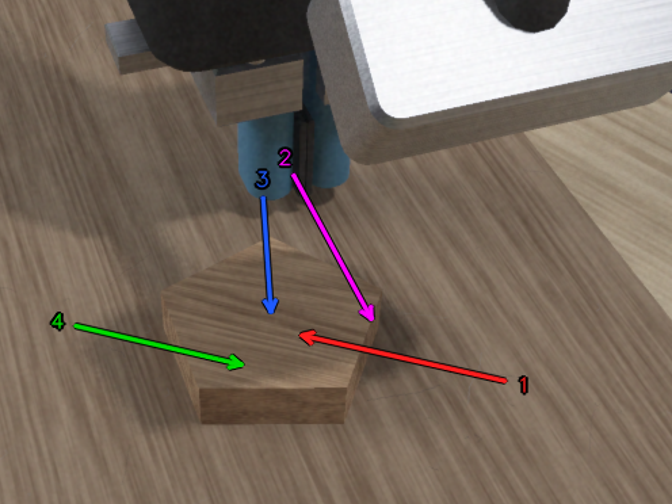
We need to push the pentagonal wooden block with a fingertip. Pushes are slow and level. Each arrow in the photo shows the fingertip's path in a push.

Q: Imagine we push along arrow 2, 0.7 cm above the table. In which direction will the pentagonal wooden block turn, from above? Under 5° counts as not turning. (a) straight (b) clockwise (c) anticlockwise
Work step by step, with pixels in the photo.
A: The push goes from (293, 175) to (371, 318).
In the photo, it goes mostly down.
The center of mass is at (271, 334).
The push's line passes right of the center of mass.
Pushing down, right of the center of mass, turns it clockwise.
Answer: b
